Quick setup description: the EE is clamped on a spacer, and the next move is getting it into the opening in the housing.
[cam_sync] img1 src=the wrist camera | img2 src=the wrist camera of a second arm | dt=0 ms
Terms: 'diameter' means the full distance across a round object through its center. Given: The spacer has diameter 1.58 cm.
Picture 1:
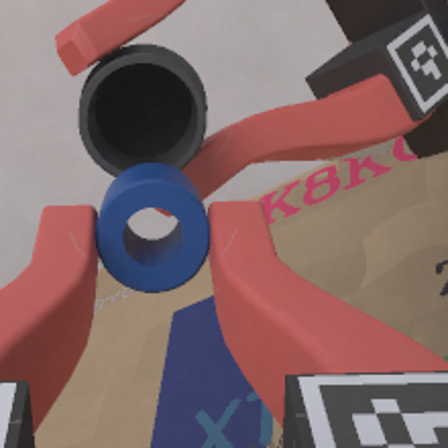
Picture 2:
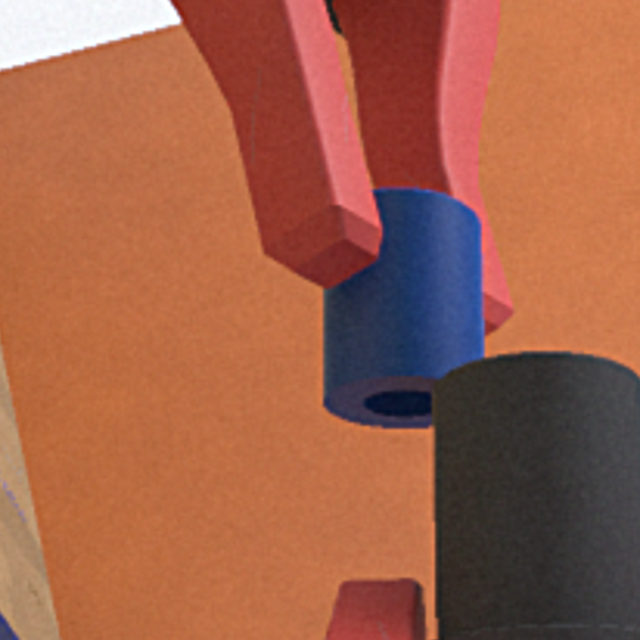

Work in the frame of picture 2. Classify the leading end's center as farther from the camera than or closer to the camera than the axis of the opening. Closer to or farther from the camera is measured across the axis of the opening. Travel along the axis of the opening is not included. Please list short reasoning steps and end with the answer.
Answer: Leading end at (404, 403), opening at (538, 387)
Gap along the axis ≈ 1.0 mm
Pushed straight in, it lands at (404, 413)
Its miss has a component of 23.9 px farther from the camera
Scale that way ≈ 3.46 px/mm
Offset = 23.9 / 3.46 = 6.9 mm
Final answer: farther

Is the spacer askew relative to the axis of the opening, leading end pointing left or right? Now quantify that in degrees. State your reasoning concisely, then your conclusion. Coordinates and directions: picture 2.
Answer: Leading end at (404, 403)
10 mm back along its center line: (403, 306)
If it were straight, that would be at (403, 306)
The difference has a component of 0.0 px left
At about 10.2 px/mm, that's 0.0 / 10.2 = 0.0 mm
Its rear end leans asin(0.0 / 10) = 0° that way
Final answer: 0 degrees

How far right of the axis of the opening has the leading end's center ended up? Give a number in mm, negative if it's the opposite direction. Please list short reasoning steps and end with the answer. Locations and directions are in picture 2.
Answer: Leading end at (404, 403), opening at (538, 387)
Gap along the axis ≈ 1.0 mm
Pushed straight in, it lands at (404, 413)
Its miss has a component of 133.8 px left
Scale that way ≈ 10.56 px/mm
Offset = 133.8 / 10.56 = 12.7 mm
Final answer: -12.7

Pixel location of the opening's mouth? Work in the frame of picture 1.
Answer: (142, 119)

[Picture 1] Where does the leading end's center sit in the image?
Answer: (152, 213)

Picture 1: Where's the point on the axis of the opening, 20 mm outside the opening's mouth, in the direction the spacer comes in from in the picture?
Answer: (141, 130)

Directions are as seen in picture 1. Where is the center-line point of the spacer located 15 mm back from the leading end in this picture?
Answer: (152, 232)

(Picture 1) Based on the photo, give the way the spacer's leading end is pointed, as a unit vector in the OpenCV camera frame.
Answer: [0.02, -0.20, 0.98]

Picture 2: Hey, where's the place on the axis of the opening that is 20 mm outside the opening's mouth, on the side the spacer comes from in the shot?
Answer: (532, 187)

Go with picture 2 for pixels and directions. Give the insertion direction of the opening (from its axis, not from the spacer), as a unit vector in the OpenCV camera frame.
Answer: [0.03, 0.98, -0.19]

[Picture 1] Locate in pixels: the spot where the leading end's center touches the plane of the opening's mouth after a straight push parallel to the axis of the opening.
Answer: (152, 212)
